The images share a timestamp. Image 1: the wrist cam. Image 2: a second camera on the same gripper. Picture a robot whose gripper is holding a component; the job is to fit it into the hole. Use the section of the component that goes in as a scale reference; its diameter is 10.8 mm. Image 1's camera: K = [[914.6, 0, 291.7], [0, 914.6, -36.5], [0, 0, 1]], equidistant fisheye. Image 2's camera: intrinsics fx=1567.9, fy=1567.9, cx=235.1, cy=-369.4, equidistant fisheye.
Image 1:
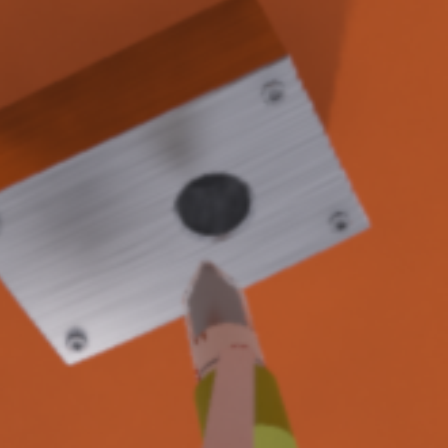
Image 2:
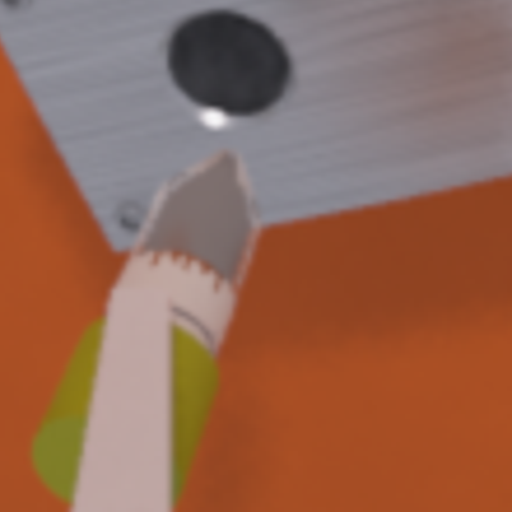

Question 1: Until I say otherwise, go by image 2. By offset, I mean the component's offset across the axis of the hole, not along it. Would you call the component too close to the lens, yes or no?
Yes

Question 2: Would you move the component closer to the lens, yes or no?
No

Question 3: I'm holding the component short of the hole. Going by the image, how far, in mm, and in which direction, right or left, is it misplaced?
3.9 mm, right

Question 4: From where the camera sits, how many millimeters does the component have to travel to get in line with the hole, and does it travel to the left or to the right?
3.9 mm, to the left
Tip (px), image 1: [205, 265]
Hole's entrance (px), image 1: [215, 208]
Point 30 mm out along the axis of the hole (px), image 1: [241, 302]
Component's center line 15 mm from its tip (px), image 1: [218, 319]
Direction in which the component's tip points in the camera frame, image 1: [-0.22, -0.32, 0.92]
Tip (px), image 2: [229, 158]
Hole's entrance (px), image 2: [226, 69]
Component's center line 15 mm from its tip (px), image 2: [195, 246]
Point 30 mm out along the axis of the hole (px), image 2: [158, 232]
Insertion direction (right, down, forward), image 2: [0.22, -0.31, 0.93]
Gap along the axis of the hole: 17.4 mm
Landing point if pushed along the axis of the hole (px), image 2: [263, 69]
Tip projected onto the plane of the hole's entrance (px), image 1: [193, 214]
